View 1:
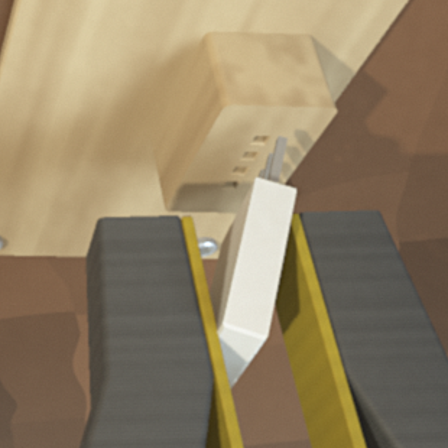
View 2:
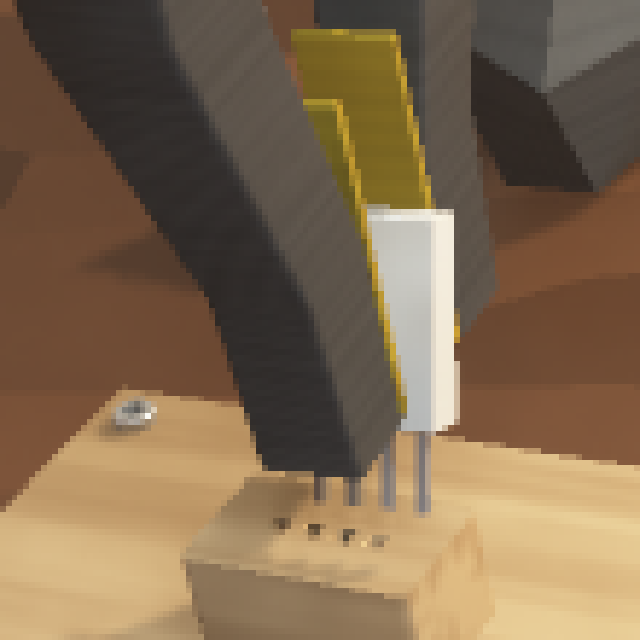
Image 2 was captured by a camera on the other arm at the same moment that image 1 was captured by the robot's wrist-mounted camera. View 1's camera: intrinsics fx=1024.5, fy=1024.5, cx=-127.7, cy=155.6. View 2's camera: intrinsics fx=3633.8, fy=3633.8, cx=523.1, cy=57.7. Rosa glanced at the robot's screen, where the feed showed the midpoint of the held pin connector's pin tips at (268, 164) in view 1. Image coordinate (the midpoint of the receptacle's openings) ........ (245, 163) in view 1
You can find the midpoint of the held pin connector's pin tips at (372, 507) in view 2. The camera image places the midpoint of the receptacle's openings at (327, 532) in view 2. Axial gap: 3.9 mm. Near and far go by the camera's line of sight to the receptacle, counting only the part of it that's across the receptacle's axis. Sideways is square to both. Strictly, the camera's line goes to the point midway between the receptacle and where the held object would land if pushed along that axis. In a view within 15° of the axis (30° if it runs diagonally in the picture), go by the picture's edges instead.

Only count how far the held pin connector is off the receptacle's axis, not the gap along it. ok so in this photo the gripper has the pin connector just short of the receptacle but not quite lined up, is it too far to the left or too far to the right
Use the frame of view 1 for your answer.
too far to the right

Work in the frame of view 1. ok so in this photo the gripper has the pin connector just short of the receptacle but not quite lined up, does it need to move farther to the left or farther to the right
farther to the left

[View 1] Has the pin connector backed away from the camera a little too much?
No

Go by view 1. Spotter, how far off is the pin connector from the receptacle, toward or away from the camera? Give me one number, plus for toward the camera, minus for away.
+5.0 mm

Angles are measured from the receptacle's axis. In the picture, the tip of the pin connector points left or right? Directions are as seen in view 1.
right

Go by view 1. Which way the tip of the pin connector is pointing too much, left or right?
It points too much to the right.

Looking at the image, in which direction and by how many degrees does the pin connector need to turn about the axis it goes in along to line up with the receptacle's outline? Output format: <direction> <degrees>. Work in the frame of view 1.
clockwise 5

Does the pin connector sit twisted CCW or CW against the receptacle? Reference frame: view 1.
It sits twisted 5° CCW.
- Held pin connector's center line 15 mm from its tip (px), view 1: (246, 265)
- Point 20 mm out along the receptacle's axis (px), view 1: (282, 304)
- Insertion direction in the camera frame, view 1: [-0.02, -0.83, 0.56]
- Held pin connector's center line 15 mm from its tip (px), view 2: (370, 346)
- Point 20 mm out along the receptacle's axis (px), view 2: (284, 353)
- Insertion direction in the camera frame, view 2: [0.17, 0.87, 0.46]
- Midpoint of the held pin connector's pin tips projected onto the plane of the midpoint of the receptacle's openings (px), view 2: (379, 541)
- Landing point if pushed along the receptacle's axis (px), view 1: (261, 138)
